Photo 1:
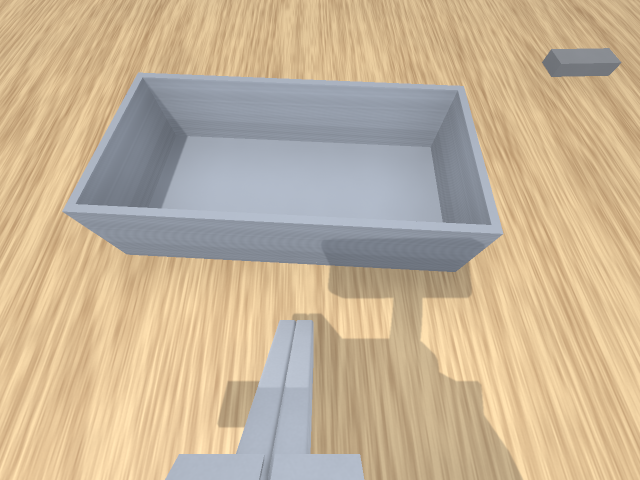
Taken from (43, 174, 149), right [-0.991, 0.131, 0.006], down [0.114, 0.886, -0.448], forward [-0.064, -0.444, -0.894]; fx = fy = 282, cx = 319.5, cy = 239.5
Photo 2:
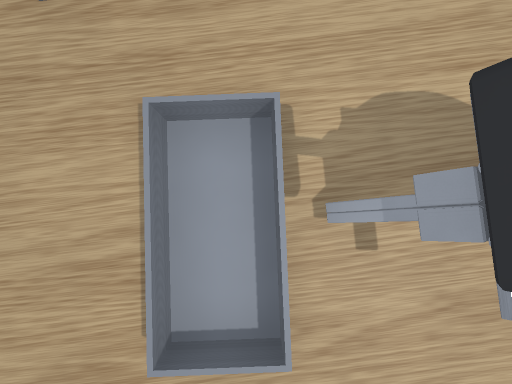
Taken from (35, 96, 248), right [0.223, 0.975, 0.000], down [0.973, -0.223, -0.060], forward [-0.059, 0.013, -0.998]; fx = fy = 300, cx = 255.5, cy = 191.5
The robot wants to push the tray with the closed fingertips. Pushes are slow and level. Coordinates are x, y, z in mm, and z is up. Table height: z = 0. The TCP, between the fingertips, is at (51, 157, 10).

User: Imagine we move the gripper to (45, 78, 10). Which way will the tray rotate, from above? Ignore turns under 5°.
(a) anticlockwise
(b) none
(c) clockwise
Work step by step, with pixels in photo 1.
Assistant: The push goes from (296, 342) to (292, 200).
In photo 1, it goes mostly up.
The center of mass is at (295, 178). Projected to the push's height, it's at (295, 184).
The push's line passes through the center of mass.
Pushing up, through the center of mass, slides it with almost no turn.
Answer: b

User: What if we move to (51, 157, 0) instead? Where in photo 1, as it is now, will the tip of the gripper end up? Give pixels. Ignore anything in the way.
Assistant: (297, 345)

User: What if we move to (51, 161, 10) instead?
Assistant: (297, 351)

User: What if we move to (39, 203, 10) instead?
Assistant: (336, 459)

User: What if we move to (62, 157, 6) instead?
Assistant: (272, 347)

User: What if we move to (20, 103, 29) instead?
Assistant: (344, 216)
